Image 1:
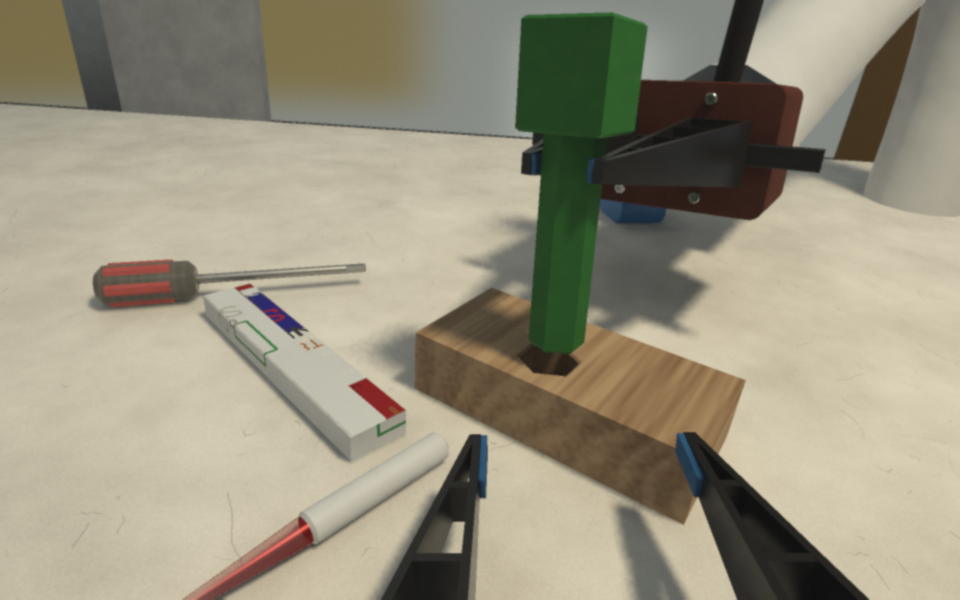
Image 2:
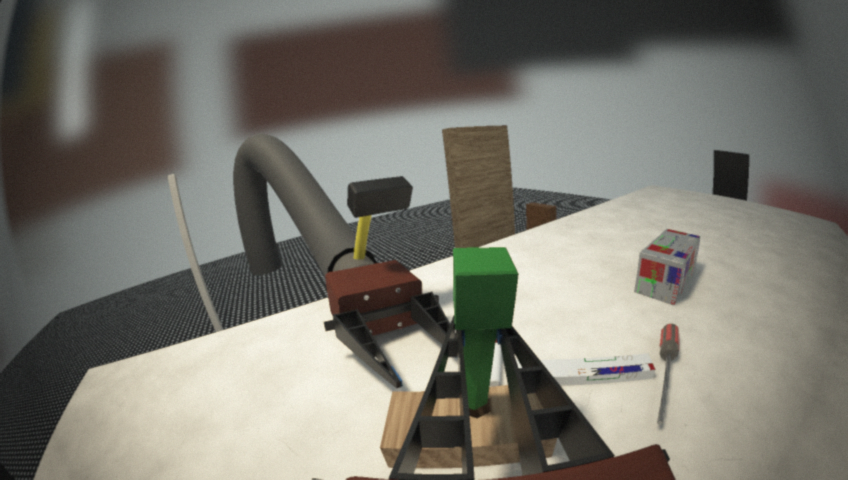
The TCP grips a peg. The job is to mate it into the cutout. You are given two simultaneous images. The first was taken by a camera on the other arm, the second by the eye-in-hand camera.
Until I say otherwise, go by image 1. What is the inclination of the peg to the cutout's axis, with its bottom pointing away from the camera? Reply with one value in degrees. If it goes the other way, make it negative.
-6
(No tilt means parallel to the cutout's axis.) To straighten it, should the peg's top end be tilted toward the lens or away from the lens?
Toward the lens, 6 degrees.
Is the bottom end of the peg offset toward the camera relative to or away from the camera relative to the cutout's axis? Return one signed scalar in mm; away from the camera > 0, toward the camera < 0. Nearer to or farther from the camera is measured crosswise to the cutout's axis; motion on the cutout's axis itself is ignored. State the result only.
-0.9
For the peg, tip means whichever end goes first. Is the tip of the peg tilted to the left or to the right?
The tip is tilted to the right.
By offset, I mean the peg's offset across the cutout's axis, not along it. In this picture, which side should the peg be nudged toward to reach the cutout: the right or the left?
It should be nudged toward the left.
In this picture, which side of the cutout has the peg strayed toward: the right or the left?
It has strayed toward the right.
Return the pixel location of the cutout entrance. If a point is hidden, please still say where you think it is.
[549, 358]
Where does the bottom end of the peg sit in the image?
[556, 343]
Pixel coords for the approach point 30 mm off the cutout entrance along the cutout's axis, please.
[560, 283]
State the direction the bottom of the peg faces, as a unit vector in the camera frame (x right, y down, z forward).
[-0.04, 0.94, 0.35]
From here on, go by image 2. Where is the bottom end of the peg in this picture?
[473, 399]
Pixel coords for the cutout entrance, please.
[476, 406]
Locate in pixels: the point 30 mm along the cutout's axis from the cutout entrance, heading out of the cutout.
[475, 374]
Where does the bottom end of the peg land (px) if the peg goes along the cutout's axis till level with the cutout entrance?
[473, 406]
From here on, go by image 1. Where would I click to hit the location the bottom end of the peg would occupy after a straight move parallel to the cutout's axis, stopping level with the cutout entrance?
[553, 360]
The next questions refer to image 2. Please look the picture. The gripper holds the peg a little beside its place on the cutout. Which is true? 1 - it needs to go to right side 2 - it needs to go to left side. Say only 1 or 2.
1
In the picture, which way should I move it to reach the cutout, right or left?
right
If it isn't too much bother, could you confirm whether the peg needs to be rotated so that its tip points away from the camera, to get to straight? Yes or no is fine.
No
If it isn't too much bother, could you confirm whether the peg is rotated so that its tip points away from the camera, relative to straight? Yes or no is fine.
Yes
